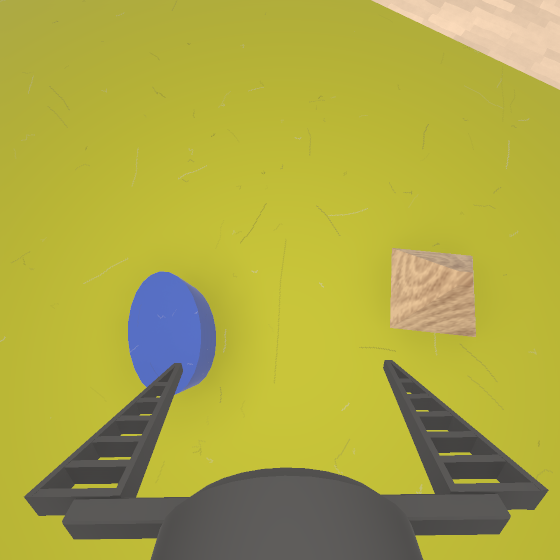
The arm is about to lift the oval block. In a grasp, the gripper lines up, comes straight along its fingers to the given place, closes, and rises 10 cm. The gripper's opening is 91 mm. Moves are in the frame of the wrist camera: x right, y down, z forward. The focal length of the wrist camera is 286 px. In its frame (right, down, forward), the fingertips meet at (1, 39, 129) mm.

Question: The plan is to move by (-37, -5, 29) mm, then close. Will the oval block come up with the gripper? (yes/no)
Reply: yes

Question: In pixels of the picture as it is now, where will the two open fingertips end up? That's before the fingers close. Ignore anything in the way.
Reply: (132, 342) and (296, 339)

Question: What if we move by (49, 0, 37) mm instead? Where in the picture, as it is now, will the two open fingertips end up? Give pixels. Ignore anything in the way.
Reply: (287, 347) and (444, 345)

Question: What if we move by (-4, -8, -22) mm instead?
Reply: (150, 362) and (393, 359)

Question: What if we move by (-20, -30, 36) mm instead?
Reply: (168, 297) and (325, 294)

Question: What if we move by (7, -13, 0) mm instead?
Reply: (196, 338) and (398, 335)

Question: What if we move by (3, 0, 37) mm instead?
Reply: (209, 347) and (366, 345)

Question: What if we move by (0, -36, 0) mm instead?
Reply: (182, 287) and (383, 284)

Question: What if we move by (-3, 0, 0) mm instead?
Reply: (176, 367) and (377, 363)

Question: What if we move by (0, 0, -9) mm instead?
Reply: (175, 374) and (391, 371)
